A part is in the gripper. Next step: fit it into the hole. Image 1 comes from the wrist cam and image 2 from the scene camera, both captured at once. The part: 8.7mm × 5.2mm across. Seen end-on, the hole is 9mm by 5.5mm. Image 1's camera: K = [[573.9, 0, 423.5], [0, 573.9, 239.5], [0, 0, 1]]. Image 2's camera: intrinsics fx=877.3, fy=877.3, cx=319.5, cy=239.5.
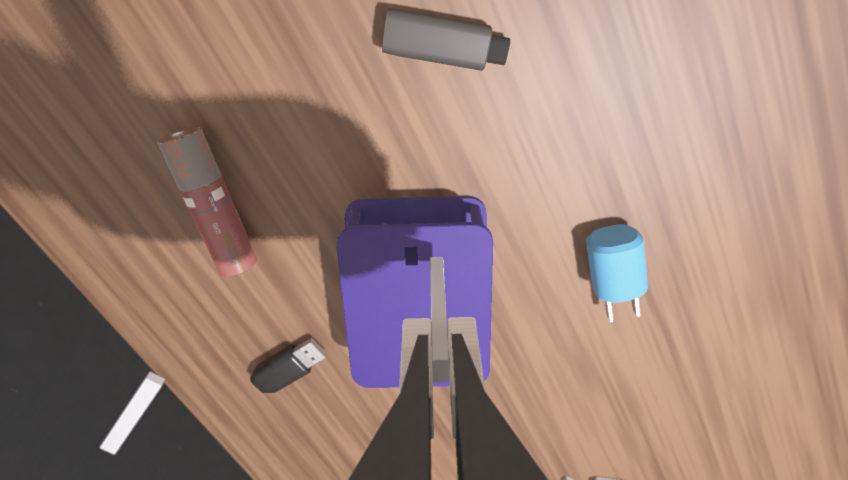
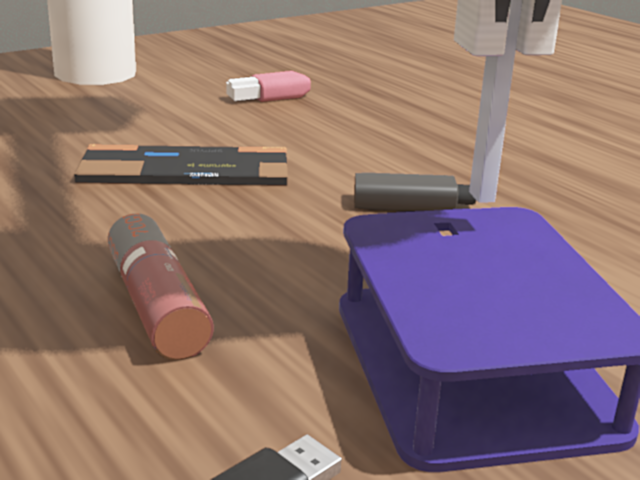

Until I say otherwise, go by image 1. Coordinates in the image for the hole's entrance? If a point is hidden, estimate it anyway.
(411, 256)
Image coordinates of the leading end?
(436, 266)
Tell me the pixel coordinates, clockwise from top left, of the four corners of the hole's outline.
(404, 246), (417, 246), (418, 265), (405, 265)
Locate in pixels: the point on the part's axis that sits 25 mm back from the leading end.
(438, 301)
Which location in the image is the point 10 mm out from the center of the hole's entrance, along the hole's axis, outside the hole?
(410, 268)
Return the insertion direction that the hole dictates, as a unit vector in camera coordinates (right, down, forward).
[0.00, -0.46, 0.89]
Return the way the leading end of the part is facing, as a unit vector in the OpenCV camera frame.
[0.00, -0.46, 0.89]
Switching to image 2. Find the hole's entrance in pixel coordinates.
(446, 228)
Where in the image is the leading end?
(481, 196)
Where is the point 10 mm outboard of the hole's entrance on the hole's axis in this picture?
(449, 199)
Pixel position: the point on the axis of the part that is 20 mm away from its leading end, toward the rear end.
(489, 134)
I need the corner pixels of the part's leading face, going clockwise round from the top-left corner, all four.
(468, 191), (484, 190), (495, 201), (478, 202)
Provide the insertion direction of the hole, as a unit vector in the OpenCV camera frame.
[-0.04, 0.89, 0.45]
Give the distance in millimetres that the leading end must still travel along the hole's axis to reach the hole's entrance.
10.1 mm
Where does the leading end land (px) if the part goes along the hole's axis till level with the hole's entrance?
(477, 226)
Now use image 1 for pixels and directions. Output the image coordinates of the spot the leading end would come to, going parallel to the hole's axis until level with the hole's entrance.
(436, 254)
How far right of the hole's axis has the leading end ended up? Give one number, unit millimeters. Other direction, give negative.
+10.5
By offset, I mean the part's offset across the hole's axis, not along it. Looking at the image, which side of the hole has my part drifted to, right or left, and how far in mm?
Right, 10.5 mm
